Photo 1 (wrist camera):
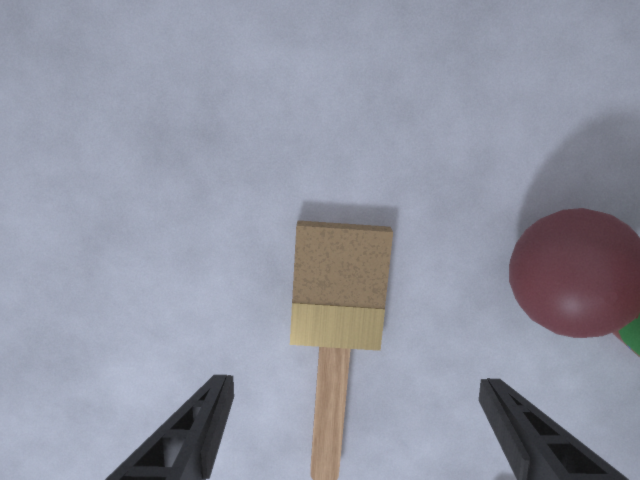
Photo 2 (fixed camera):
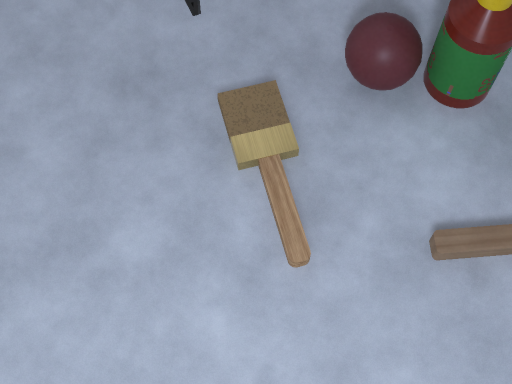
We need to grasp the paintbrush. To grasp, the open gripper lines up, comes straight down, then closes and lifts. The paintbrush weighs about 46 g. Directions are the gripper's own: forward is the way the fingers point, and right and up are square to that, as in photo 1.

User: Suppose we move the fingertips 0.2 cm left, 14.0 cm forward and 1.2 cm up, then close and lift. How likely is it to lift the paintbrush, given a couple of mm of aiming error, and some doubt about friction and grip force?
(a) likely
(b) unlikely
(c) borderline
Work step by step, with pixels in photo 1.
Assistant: Open fingertips: (272, 227) and (406, 229)
Their height above the table: 0.7 cm
Way in: clear.
The fingers overlap it by 0.5 cm from their tips.
Width at the pads: 5.2 cm
Once gripped, the pads press on it head-on.
Weight: about 46 g
Center of mass: (335, 333), 6.4 cm horizontally from the middle of where it's gripped
The pads can hold that.
Answer: a

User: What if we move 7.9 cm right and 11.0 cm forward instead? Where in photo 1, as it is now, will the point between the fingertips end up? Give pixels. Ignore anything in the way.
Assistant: (502, 269)

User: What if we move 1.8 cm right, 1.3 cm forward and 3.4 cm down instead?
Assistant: (404, 455)

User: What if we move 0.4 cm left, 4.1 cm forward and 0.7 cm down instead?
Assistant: (338, 345)

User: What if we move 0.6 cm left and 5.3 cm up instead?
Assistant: (339, 217)

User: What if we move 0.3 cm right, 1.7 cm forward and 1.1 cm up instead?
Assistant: (362, 329)

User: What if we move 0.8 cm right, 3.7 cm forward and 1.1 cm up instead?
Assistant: (373, 303)

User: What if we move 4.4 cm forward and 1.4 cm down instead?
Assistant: (349, 356)
